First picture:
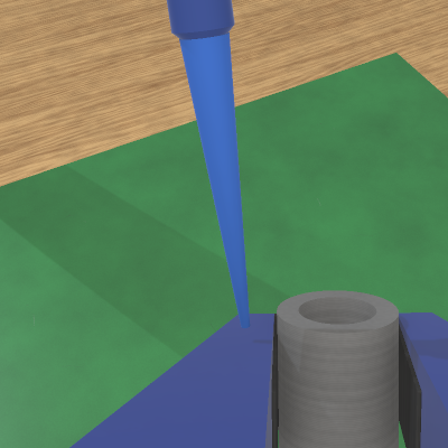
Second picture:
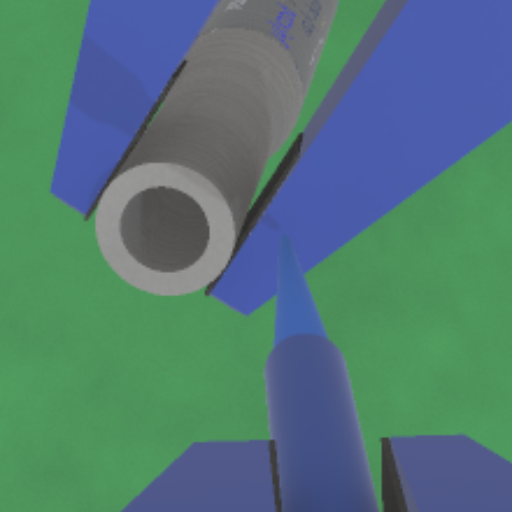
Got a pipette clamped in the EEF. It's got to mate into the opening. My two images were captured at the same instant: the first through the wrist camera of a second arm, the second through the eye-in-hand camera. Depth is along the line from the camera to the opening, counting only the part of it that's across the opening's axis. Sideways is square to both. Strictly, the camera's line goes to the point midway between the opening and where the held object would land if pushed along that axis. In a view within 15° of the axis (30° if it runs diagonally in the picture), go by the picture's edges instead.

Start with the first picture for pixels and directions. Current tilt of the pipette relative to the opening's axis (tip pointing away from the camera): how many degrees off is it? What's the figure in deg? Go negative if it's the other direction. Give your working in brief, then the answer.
If it were straight, the pipette would be seen about 69° from end-on
It's seen about 62° from end-on
Its rear end leans 69 - 62 = 7° nearer to the camera, so its tip points further from the camera
Answer: +7
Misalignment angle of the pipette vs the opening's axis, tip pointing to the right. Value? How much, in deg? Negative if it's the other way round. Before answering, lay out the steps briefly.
Tip at (245, 326)
30 mm back along its center line: (217, 130)
If it were straight, that would be at (241, 124)
The difference has a component of 21.7 px to the left
At about 7.05 px/mm, that's 21.7 / 7.05 = 3.1 mm
Its rear end leans asin(3.1 / 30) = 6° that way, so its tip points to the right
Answer: +6
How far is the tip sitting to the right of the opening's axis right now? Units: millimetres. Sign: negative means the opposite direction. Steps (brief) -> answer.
Tip at (245, 326), opening at (337, 309)
Gap along the axis ≈ 0.7 mm
Pushed straight in, it lands at (245, 330)
Its miss has a component of 91.8 px to the left
Scale that way ≈ 6.51 px/mm
Offset = 91.8 / 6.51 = 14.1 mm
Answer: -14.1
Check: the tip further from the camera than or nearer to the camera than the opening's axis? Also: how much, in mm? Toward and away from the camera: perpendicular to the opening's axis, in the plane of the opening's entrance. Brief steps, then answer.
The first picture: tip at (245, 326), opening at (337, 309)
The second picture: tip at (284, 239), opening at (164, 229)
Let g be the gap along the axis, d the offset away from the first picture's camera, and s the offset to the right in the first picture
s ≈ -14.1 mm
In the first picture it looks -2.5 mm out along the axis: 0.94 g + 0.34 d + 0.02 s = -2.5
In the second picture it looks -6.4 mm out along the axis: 0.41 g + 0.91 d - 0.08 s = -6.4
Solving: g = 0.8 mm, d = -8.6 mm
Answer: nearer, 8.6 mm
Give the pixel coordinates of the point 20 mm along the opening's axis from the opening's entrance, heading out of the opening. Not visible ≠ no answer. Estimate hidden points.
(336, 186)
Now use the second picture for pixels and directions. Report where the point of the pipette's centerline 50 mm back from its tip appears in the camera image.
(309, 395)
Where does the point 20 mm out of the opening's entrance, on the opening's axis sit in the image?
(133, 289)
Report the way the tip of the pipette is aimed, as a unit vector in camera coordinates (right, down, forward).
[0.03, -0.19, 0.98]
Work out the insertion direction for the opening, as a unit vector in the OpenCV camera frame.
[0.19, -0.25, 0.95]
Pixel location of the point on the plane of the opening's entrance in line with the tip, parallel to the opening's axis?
(285, 237)
